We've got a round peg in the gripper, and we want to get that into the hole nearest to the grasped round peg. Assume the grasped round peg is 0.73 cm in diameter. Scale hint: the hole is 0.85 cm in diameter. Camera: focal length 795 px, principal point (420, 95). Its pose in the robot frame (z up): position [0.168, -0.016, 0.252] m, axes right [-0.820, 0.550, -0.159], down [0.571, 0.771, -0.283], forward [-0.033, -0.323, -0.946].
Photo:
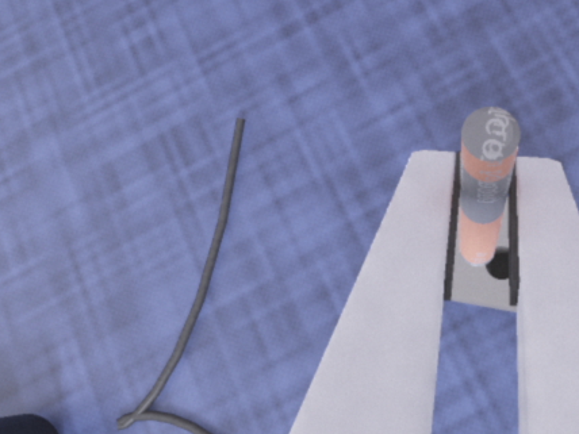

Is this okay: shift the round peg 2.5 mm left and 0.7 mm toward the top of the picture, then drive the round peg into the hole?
Not yet. That move goes the wrong way. Swing the round peg's tail end 7 degrees left and 6 degrees toward the bottom of the picture, pivoting on its tip. Move the round peg 2.5 mm right and 0.7 mm toward the top of the picture. Then push it straight in.

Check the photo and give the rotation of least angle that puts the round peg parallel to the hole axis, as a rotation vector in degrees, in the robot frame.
[-1, 9, 0]

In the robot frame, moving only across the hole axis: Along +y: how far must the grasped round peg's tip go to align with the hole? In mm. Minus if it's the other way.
0.9

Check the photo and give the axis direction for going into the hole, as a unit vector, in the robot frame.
[0.00, 0.00, -1.00]

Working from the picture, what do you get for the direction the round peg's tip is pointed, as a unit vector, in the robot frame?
[0.16, 0.02, -0.99]
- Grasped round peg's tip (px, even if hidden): (476, 249)
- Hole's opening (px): (501, 262)
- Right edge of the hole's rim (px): (518, 262)
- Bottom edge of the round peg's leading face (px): (477, 262)
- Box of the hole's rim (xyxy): [485, 246, 518, 280]
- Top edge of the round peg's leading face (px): (476, 236)
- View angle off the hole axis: 6 degrees
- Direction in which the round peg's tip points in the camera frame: [0.04, 0.38, 0.92]

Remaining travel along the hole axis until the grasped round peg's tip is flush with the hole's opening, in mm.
Can't tell exactly when looking along the axis: probably 39 to 60 mm. A look from the side would settle it.
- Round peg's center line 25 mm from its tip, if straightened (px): (463, 235)
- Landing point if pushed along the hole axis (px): (491, 265)
